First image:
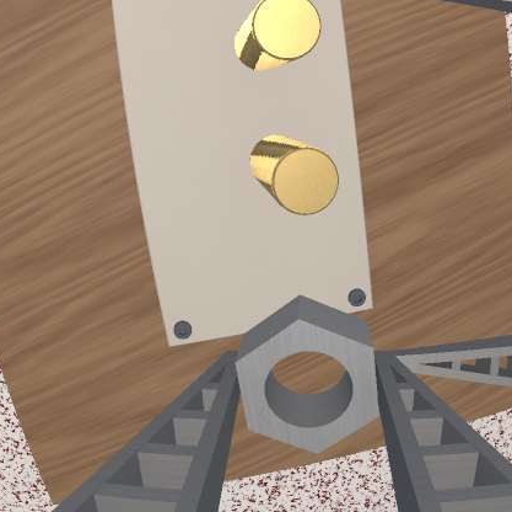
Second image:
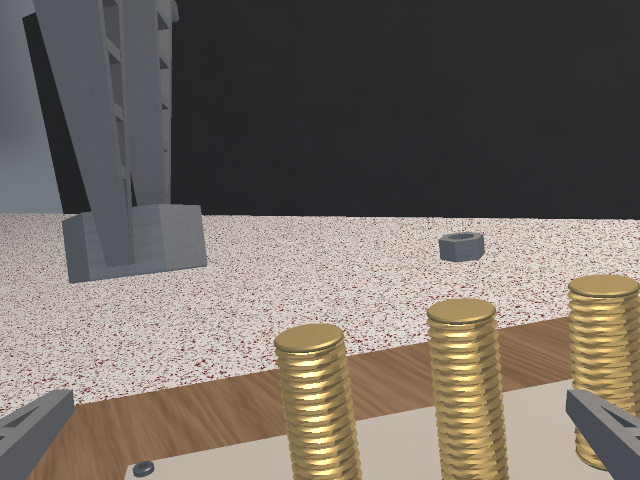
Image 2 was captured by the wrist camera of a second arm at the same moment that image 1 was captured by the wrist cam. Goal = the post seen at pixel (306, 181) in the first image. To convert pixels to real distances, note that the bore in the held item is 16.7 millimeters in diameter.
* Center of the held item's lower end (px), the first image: [308, 359]
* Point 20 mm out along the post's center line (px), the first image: [328, 196]
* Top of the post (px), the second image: [308, 334]
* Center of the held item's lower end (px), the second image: [139, 275]
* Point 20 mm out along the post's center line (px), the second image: [296, 246]
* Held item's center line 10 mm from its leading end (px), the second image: [133, 229]
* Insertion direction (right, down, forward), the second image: [0.13, 0.97, 0.20]
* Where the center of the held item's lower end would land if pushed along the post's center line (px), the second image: [153, 350]
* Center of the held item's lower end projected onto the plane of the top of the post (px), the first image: [292, 328]

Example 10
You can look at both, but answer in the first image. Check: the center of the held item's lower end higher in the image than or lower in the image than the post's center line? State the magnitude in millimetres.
34.8 mm lower

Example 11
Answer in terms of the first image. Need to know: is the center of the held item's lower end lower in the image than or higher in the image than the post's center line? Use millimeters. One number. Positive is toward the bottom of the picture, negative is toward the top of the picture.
34.8

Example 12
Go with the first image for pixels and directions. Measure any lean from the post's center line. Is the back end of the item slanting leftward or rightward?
It slants leftward.

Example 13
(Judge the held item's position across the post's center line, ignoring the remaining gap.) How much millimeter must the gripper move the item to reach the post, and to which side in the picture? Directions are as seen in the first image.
3.3 mm to the right

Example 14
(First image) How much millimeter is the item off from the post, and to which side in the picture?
3.3 mm to the left

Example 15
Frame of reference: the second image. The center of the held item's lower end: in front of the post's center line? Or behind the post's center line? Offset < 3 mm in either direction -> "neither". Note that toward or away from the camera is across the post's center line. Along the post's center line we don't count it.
Behind

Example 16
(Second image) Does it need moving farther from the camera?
No.
